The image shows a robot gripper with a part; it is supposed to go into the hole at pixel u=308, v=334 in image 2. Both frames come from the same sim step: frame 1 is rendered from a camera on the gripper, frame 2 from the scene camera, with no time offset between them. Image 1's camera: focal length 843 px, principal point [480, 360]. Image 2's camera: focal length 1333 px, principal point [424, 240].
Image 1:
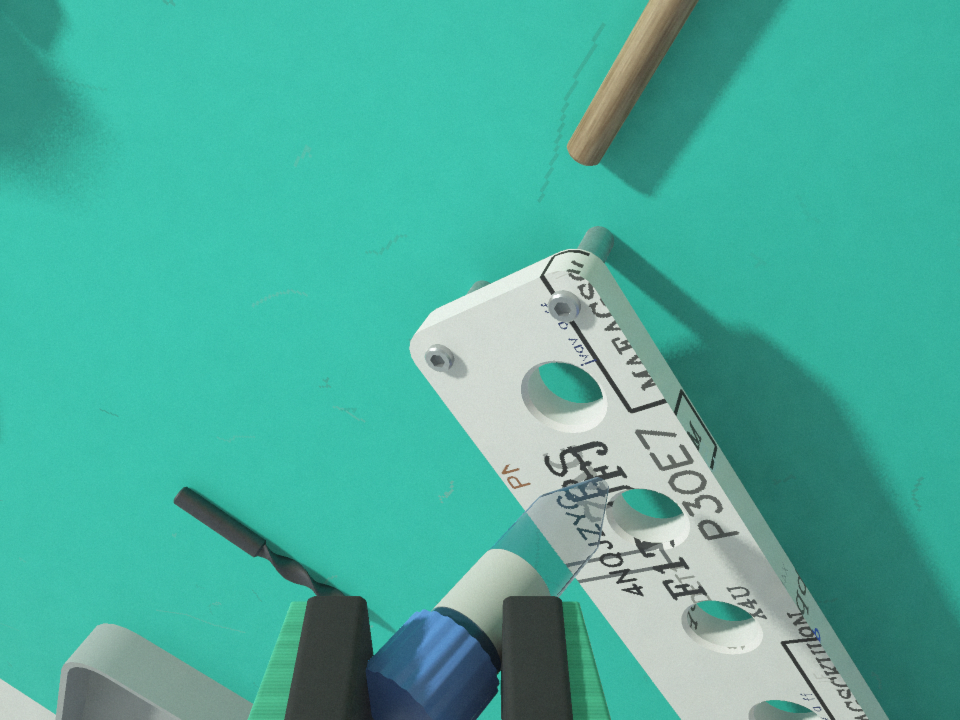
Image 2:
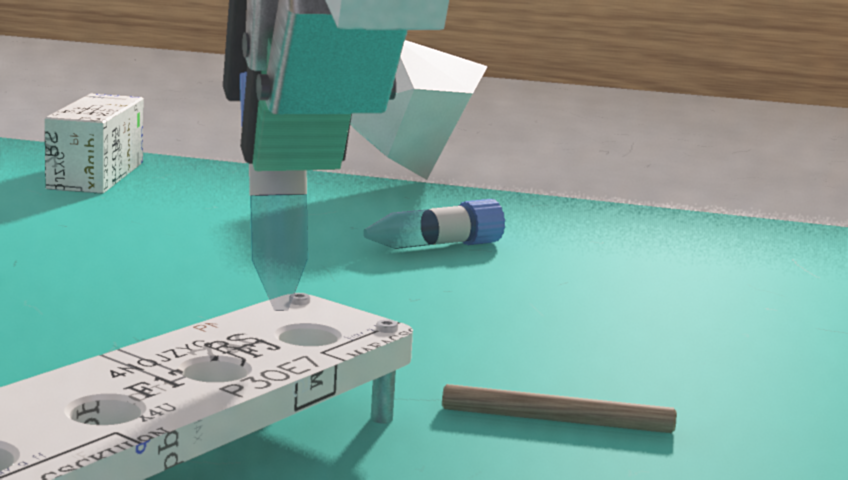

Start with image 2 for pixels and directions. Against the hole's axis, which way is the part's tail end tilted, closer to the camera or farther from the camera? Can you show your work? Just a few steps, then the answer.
If it were straight, the part would be seen about 71° from end-on
It's seen about 86° from end-on
Its tail end leans 86 - 71 = 15° farther from the camera, so its tip points closer to the camera
=> Farther

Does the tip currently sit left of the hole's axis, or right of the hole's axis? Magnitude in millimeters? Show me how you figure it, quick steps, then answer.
Tip at [281, 310], hole at [308, 334]
Gap along the axis ≈ 8.9 mm
Pushed straight in, it lands at [279, 351]
Its miss has a component of 27.7 px left
Scale that way ≈ 4.84 px/mm
Offset = 27.7 / 4.84 = 5.7 mm
=> Left, 5.7 mm

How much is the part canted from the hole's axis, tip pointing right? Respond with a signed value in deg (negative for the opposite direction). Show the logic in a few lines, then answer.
Tip at [281, 310]
20 mm back along its center line: [278, 211]
If it were straight, that would be at [284, 214]
The difference has a component of 6.1 px left
At about 5.04 px/mm, that's 6.1 / 5.04 = 1.2 mm
Its tail end leans asin(1.2 / 20) = 3° that way, so its tip points right
=> +3

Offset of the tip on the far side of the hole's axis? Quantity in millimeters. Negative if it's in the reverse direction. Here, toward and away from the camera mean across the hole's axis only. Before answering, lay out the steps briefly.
Image 2: tip at [281, 310], hole at [308, 334]
Image 1: tip at [600, 484], hole at [563, 397]
Let g be the gap along the axis, d the offset away from image 2's camera, and s the offset to the right in image 2
s ≈ -5.7 mm
In image 2 it looks 4.7 mm out along the axis: 0.94 g + 0.35 d = 4.7
In image 1 it looks 10.8 mm across the axis (right is positive): -1.0 d - 0.04 s = 10.8
Solving: g = 8.9 mm, d = -10.6 mm
=> -10.6
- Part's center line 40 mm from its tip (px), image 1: [439, 670]
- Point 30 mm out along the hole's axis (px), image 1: [501, 531]
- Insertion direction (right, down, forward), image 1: [0.35, -0.56, 0.75]
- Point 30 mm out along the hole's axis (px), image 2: [313, 197]
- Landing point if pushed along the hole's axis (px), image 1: [613, 448]

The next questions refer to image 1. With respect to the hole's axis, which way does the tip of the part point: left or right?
Right

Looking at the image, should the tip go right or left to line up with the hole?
Left
